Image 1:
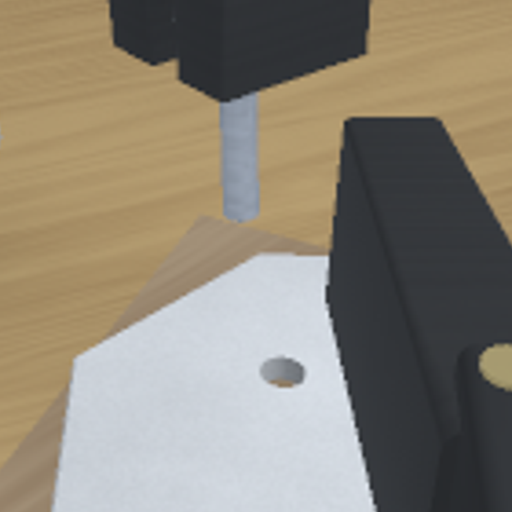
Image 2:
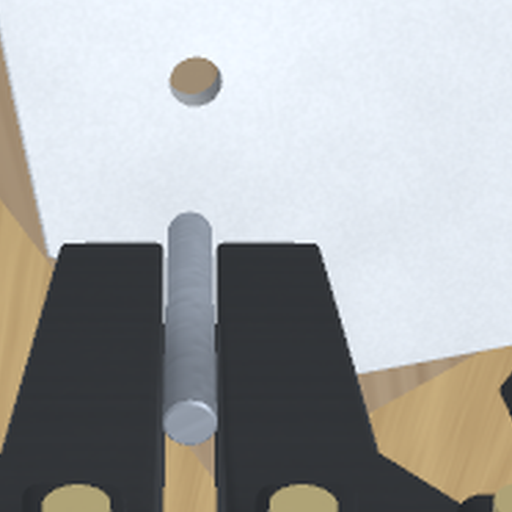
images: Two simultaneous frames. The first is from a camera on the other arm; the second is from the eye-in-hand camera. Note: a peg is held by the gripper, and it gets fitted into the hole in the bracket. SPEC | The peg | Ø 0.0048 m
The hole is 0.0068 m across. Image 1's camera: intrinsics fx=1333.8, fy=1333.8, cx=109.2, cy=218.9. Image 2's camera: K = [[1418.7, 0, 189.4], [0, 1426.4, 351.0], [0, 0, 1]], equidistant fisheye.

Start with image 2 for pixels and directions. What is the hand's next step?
Tilt the peg's rear end 6° right, pivoting on its leading end. Shift the peg 5.2 mm right and 5.3 mm toward the camera. Then slide it straight in.
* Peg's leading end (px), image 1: (241, 214)
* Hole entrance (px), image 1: (282, 372)
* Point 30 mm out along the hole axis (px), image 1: (297, 202)
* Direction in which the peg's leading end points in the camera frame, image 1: [0.07, 0.87, 0.49]
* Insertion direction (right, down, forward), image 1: [0.01, 0.82, 0.57]
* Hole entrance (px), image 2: (195, 82)
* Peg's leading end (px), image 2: (189, 230)
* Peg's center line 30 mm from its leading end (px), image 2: (189, 381)
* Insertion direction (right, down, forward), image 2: [-0.11, -0.53, 0.84]
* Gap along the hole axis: 28.3 mm
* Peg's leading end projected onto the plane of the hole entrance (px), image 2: (166, 129)
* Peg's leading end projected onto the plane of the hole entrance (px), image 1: (232, 373)
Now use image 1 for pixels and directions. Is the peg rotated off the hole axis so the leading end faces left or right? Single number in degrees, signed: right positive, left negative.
4
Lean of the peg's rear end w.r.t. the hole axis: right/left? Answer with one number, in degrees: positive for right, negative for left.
-4
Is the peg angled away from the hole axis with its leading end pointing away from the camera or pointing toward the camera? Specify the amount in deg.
Toward, 5°
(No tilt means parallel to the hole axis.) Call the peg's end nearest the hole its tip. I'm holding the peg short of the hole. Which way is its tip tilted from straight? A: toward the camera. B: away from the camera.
A
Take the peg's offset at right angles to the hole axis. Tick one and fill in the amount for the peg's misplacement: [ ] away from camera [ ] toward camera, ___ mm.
Toward camera, 1.2 mm
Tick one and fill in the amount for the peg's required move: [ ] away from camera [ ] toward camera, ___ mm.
Away from camera, 1.2 mm
